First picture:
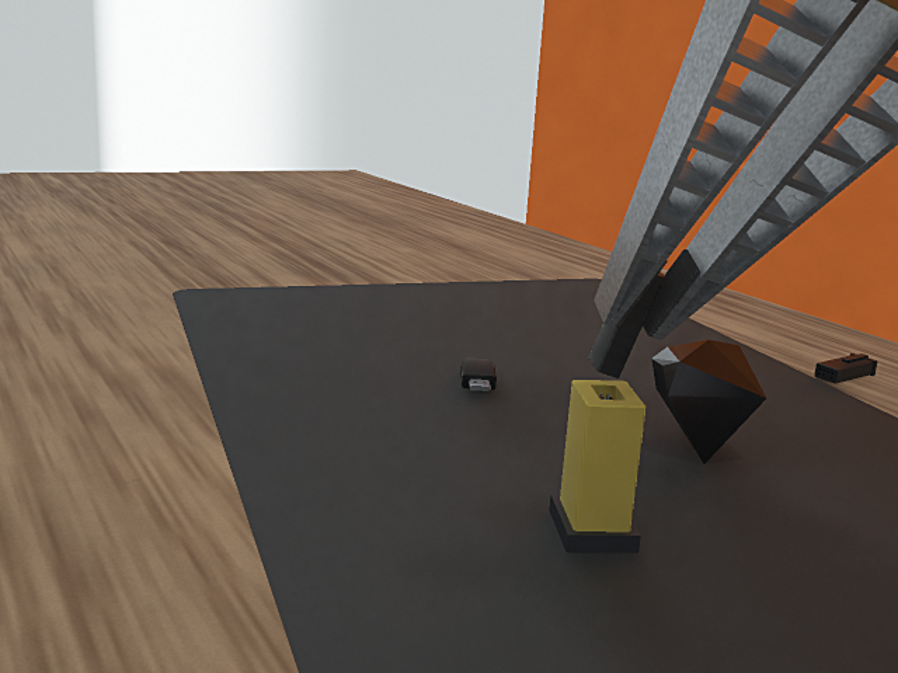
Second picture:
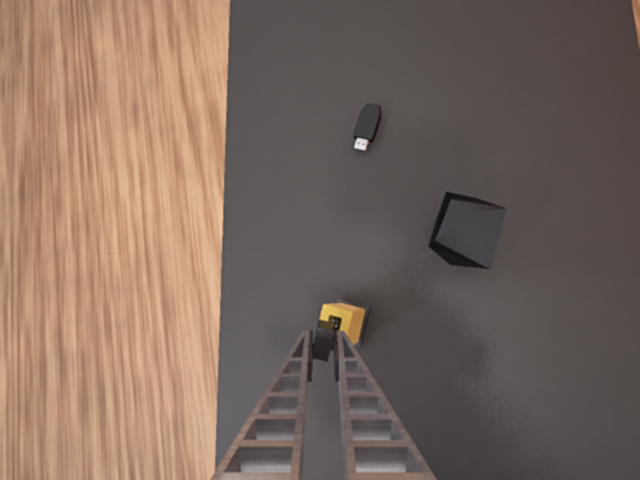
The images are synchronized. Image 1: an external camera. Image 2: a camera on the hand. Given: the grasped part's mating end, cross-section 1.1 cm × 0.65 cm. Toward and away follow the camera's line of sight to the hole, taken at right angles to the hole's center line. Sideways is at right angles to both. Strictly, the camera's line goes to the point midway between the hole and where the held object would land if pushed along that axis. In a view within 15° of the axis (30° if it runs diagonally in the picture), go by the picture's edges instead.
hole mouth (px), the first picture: (608, 392)
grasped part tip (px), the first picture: (603, 368)
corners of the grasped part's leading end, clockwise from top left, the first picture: (587, 358), (608, 365), (619, 379), (597, 371)
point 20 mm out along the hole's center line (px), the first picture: (616, 321)
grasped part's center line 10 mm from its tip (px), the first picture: (617, 334)
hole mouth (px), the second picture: (333, 327)
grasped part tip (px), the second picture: (322, 331)
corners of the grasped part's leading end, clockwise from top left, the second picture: (318, 318), (331, 322), (326, 344), (313, 341)
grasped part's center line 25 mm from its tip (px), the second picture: (322, 342)
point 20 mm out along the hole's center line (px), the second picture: (321, 331)
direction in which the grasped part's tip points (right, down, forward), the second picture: [0.00, 0.07, 1.00]
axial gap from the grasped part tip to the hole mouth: 0.0075 m
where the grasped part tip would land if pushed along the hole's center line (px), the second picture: (327, 330)
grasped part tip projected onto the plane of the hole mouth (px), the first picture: (600, 394)
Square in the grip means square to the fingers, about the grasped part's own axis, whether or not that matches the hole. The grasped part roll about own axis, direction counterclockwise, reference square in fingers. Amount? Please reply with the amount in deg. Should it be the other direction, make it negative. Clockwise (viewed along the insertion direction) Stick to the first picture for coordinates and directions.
-13
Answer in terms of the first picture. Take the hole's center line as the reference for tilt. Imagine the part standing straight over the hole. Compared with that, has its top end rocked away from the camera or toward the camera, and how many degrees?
Away from the camera, 4 degrees.
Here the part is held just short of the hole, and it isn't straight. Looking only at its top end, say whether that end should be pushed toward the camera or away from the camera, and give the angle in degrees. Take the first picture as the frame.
Toward the camera, 4°
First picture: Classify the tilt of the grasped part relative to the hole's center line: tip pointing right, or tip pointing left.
left
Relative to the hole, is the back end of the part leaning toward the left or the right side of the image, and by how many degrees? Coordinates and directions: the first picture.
Toward the right side, 17 degrees
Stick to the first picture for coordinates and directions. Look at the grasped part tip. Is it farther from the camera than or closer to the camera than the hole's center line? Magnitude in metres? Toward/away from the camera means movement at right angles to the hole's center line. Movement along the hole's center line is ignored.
closer, 0.0028 m
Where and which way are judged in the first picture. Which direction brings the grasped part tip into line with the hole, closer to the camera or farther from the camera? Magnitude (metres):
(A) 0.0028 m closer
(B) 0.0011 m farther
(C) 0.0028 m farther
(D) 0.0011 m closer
C
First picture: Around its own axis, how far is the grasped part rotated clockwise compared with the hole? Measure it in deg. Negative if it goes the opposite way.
-1
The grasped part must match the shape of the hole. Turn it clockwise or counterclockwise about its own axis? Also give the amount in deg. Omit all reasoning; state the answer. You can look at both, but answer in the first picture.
clockwise, 1 degree
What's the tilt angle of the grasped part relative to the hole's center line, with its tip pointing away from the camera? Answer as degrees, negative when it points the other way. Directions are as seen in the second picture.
14
